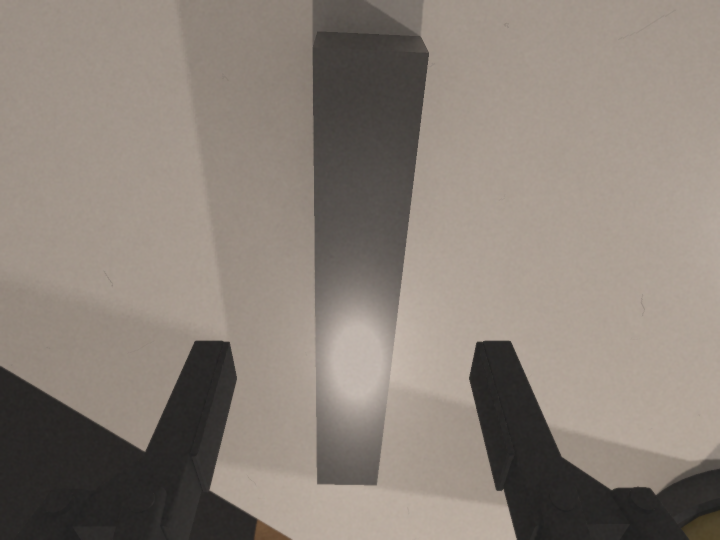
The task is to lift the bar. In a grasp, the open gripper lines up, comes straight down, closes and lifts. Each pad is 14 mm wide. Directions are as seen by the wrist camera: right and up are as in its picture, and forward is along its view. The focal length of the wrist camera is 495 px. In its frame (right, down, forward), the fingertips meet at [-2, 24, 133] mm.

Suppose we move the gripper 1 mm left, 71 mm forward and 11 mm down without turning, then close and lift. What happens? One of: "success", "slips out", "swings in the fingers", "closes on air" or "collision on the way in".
closes on air

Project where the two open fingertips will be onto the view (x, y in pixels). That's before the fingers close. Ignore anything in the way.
[274, 354] and [429, 354]

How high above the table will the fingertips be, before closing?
32 mm

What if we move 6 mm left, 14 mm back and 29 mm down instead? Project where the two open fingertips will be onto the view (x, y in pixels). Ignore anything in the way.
[192, 493] and [459, 492]

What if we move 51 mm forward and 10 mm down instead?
[268, 361] and [441, 361]

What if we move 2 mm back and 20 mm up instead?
[231, 286] and [474, 286]

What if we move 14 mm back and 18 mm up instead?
[218, 294] and [485, 294]

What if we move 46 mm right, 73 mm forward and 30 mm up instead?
[389, 255] and [543, 256]

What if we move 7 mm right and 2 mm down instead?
[260, 367] and [498, 367]

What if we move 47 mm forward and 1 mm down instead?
[267, 340] and [442, 340]
